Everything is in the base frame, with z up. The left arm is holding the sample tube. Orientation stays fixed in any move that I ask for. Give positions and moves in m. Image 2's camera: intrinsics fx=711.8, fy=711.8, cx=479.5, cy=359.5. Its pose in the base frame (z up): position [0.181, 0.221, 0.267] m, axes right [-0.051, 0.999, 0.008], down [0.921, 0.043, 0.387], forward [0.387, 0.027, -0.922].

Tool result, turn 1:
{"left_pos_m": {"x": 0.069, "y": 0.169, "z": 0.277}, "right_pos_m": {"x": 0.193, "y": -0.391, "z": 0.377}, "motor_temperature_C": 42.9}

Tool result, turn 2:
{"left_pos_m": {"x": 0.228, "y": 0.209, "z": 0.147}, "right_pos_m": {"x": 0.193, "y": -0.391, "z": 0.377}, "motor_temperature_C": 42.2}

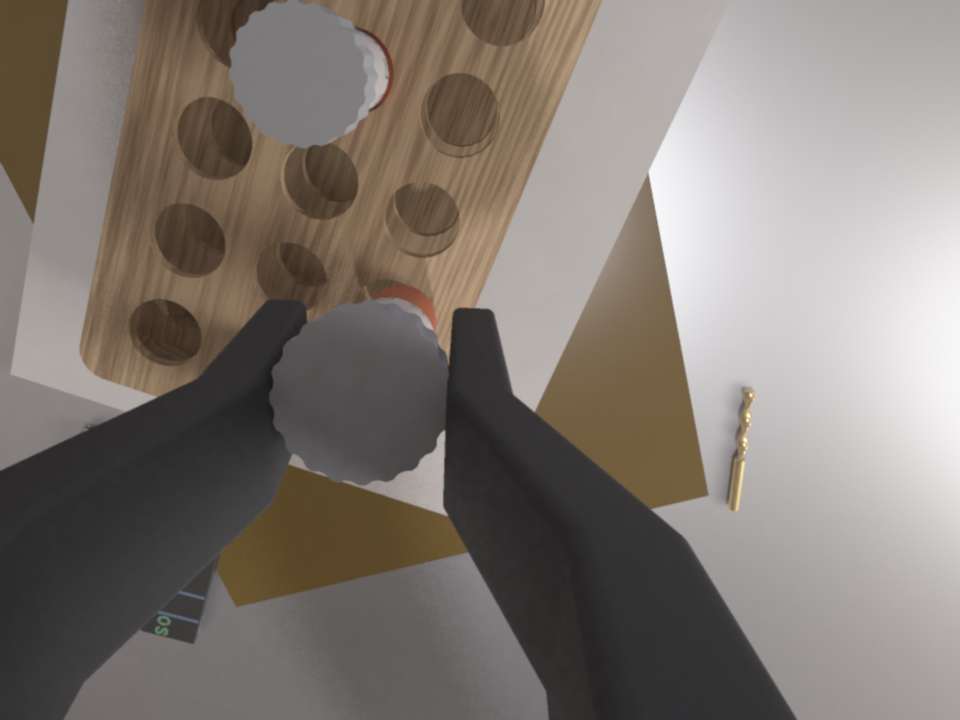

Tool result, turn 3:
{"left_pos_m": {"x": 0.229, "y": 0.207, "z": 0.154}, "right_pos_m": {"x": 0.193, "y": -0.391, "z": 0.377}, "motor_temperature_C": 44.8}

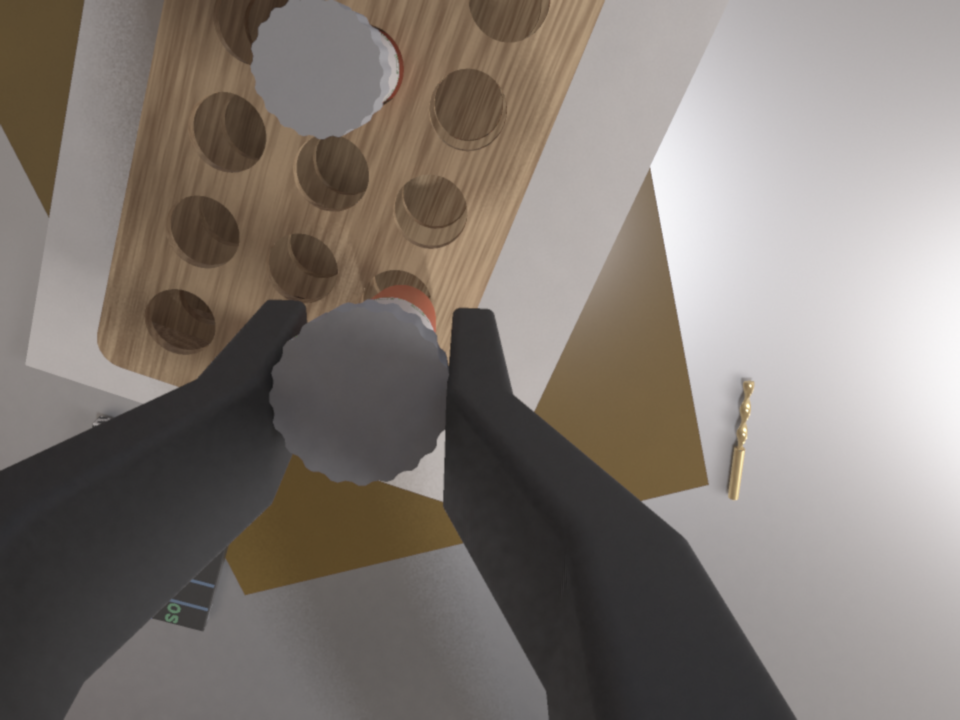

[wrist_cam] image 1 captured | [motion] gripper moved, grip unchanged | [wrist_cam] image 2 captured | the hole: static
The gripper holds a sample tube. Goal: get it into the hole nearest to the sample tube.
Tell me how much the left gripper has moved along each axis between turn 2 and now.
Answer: {"x": 0.001, "y": -0.002, "z": 0.007}
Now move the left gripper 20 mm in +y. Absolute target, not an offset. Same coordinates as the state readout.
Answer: {"x": 0.229, "y": 0.227, "z": 0.154}
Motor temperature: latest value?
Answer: 44.8 C
